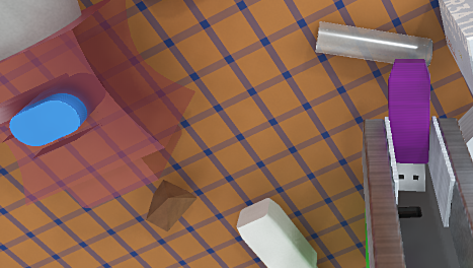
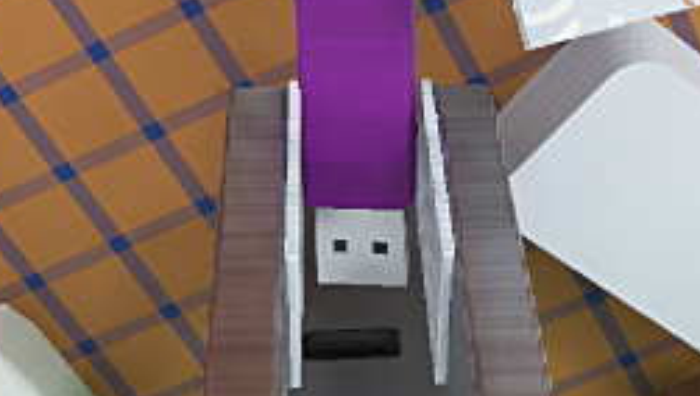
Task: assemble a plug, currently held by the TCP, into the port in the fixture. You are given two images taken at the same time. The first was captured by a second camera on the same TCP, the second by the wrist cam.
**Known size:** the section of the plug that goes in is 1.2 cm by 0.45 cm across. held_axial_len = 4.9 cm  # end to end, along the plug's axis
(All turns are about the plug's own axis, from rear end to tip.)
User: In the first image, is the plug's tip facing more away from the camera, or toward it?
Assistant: Away
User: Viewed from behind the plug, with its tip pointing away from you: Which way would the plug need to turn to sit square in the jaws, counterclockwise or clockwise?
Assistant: Counterclockwise
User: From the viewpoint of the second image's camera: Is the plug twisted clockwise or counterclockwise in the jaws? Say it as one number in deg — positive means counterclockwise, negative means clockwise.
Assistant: -11
